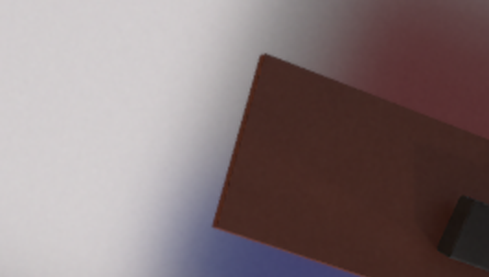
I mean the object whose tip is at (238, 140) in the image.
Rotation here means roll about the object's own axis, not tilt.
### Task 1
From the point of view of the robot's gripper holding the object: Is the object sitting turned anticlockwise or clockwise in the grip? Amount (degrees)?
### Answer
17 deg clockwise
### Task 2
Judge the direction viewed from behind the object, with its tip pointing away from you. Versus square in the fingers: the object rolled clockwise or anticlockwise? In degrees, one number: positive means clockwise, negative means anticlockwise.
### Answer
17
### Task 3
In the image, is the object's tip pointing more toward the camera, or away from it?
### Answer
Toward
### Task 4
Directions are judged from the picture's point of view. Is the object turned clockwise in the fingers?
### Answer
No
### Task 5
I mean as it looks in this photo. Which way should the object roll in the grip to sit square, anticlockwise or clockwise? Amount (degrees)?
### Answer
17 deg clockwise
